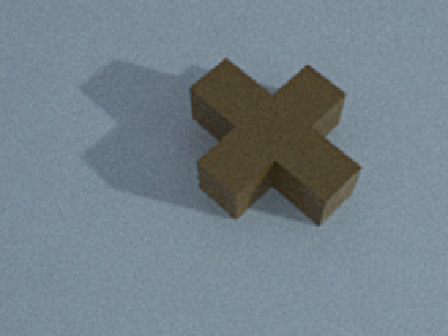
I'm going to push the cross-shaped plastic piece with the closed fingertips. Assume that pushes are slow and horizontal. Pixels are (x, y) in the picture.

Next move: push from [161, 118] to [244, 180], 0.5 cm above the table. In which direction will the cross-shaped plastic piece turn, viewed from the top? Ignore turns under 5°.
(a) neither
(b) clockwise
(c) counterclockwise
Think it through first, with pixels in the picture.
In the picture, it goes mostly right.
The center of mass is at [272, 141]. Projected to the push's height, it's at [271, 149].
The push's line passes below the center of mass.
Pushing right, below the center of mass, turns it counterclockwise.
Answer: c
